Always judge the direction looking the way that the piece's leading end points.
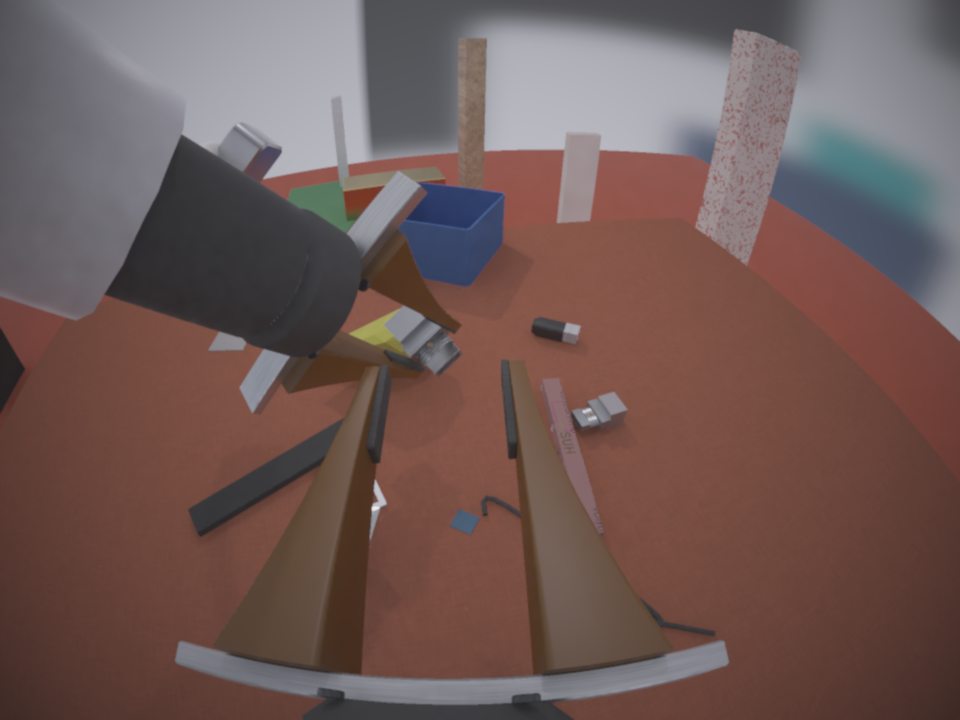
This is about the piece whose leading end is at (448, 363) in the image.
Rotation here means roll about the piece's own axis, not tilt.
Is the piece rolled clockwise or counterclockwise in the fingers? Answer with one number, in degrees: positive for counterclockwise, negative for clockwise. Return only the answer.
13
